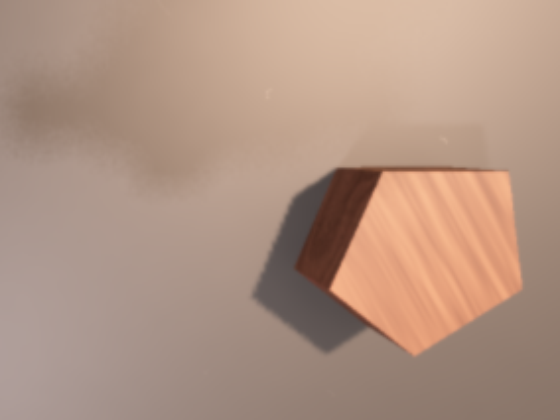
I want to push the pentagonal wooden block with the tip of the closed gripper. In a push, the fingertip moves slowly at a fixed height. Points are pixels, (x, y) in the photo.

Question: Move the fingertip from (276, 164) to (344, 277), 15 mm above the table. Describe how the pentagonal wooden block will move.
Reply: It slides, and turns counterclockwise by about 20° (seen from above).

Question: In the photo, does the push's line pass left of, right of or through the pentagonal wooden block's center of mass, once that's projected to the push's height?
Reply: Left of it
